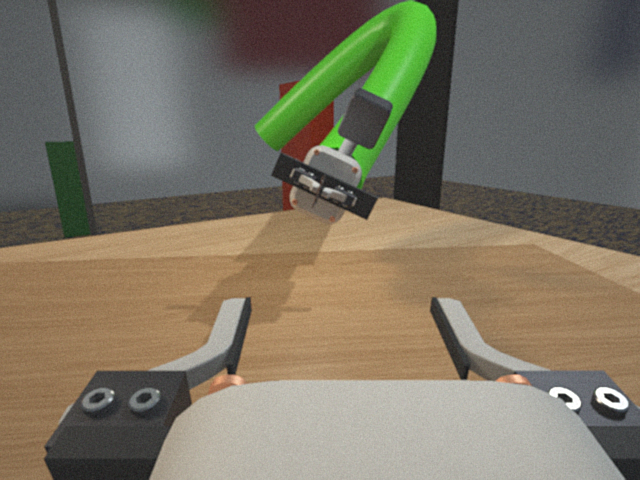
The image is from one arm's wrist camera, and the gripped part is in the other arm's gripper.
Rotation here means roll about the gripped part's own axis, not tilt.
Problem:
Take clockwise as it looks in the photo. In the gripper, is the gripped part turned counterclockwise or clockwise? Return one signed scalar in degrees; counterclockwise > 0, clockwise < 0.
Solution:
5
